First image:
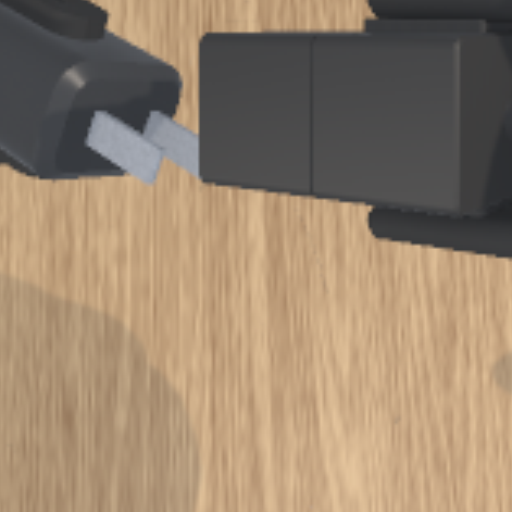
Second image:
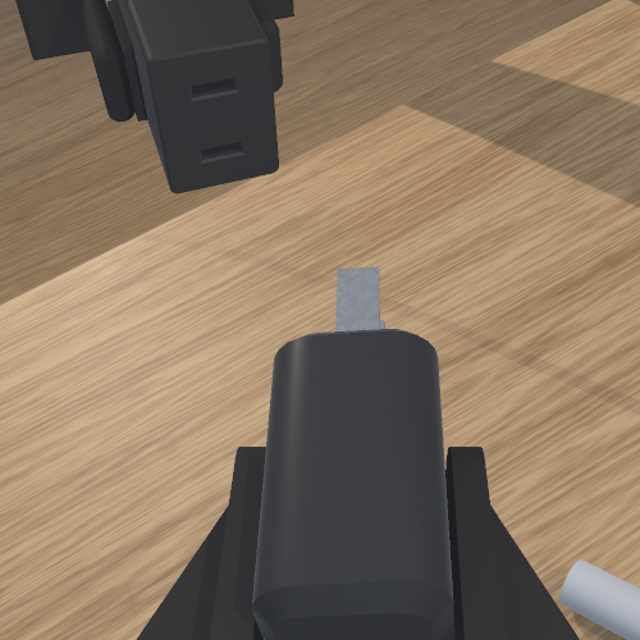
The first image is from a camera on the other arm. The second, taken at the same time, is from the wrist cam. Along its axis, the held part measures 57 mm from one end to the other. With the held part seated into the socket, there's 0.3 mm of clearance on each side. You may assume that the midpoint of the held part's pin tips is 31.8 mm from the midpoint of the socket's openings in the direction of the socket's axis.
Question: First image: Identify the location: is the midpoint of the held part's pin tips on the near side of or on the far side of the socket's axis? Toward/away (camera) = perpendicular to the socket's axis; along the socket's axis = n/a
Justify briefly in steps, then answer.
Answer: The first image: tip at [185, 166], socket at [268, 100]
The second image: tip at [362, 297], socket at [218, 121]
Let g be the gap along the axis, d the offset away from the first image's camera, and s the offset downward in the first image
s ≈ 11.1 mm
In the first image it looks 13.2 mm out along the axis: 0.75 g - 0.66 d + 0.04 s = 13.2
In the second image it looks 33.2 mm out along the axis: 0.61 g + 0.79 d + 0.03 s = 33.2
Solving: g = 31.9 mm, d = 17.0 mm
So: far side
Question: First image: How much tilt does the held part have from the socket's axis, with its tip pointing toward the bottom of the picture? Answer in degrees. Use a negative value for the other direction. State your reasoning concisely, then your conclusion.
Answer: Tip at [185, 166]
50 mm back along its center line: [16, 59]
If it were straight, that would be at [6, 144]
The difference has a component of 85.1 px toward the top of the picture
At about 5.08 px/mm, that's 85.1 / 5.08 = 16.8 mm
Its back end leans asin(16.8 / 50) = 20° that way, so its tip points toward the bottom of the picture
So: 20
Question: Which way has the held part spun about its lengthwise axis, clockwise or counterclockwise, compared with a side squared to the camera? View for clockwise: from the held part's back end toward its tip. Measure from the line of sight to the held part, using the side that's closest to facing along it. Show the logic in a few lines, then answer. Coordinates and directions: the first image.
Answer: Across its tip, its midline runs from [179, 182] to [191, 149]
Square to the camera, that would run from [174, 181] to [196, 150]
So it's rolled about 24° clockwise
So: clockwise
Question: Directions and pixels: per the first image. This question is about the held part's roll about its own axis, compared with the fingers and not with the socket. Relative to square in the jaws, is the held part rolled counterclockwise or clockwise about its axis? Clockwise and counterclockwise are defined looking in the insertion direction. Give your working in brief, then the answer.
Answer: Across its tip, its midline runs from [179, 182] to [191, 149]
Square in the fingers, that would run from [181, 182] to [189, 149]
So it's rolled about 6° counterclockwise
So: counterclockwise
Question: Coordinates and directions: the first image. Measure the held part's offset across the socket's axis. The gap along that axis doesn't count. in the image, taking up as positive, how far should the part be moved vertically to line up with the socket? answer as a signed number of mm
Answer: +11.1 mm
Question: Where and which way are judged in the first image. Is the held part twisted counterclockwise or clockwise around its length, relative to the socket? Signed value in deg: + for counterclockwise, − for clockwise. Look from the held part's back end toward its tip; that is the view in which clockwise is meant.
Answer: 6
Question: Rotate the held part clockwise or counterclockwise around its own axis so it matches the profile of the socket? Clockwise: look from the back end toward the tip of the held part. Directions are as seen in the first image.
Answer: clockwise
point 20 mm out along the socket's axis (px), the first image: [167, 94]
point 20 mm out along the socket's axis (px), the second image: [250, 198]
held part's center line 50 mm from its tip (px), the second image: [359, 600]
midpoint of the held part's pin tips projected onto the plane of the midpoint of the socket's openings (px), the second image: [303, 173]
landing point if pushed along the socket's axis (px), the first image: [333, 183]
